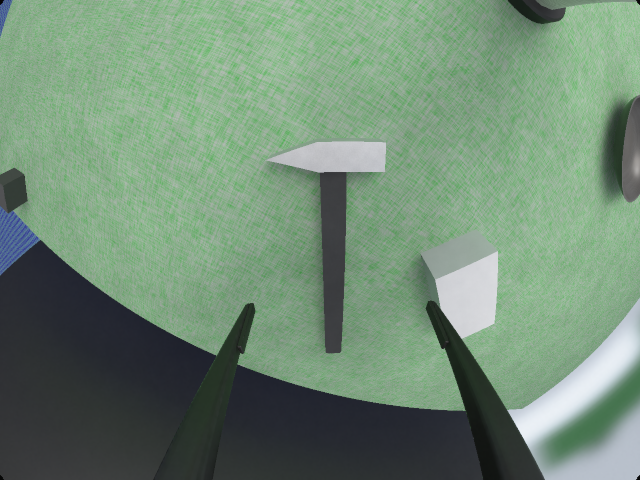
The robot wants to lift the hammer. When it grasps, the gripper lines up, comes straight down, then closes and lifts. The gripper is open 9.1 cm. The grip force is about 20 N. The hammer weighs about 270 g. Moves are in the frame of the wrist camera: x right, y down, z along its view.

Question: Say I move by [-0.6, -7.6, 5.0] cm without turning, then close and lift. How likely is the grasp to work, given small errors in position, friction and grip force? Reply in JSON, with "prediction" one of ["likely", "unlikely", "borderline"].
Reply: {"prediction": "unlikely"}

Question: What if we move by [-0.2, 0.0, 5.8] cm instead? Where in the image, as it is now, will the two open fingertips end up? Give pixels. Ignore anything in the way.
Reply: [272, 286] and [393, 285]

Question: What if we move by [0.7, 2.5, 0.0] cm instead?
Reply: [270, 350] and [433, 345]

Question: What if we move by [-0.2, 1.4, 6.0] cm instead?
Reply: [273, 303] and [391, 302]

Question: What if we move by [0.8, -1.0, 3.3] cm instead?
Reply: [279, 278] and [417, 276]
